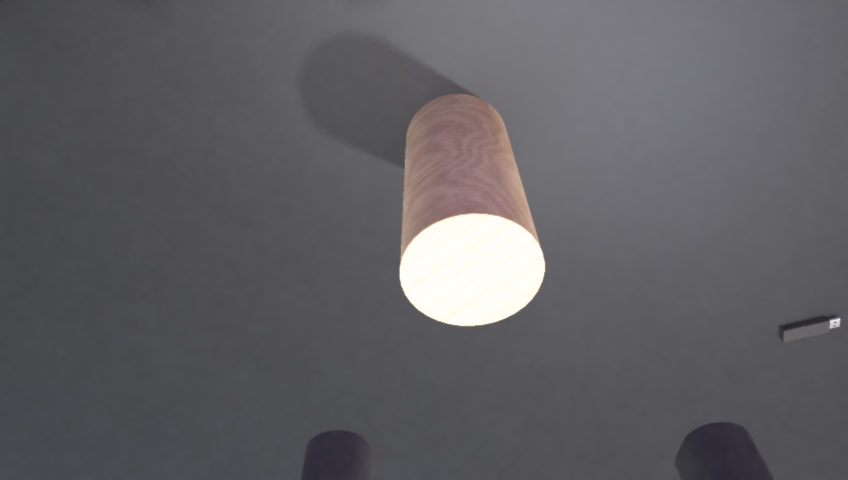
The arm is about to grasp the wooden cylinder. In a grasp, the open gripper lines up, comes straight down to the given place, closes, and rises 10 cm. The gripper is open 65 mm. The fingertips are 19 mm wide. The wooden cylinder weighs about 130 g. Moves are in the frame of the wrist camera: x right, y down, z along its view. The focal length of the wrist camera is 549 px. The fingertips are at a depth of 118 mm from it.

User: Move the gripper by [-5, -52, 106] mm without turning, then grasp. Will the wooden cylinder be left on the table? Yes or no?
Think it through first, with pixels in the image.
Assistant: Open fingertips: [385, 224] and [544, 220]
Their height above the table: 74 mm
Way in: clear.
The fingers overlap it by 32 mm from their tips.
Width at the pads: 51 mm
Once gripped, the pads press on it head-on.
Weight: about 130 g
Center of mass: [462, 196], 1 mm horizontally from the middle of where it's gripped
The pads can hold that.
Answer: No
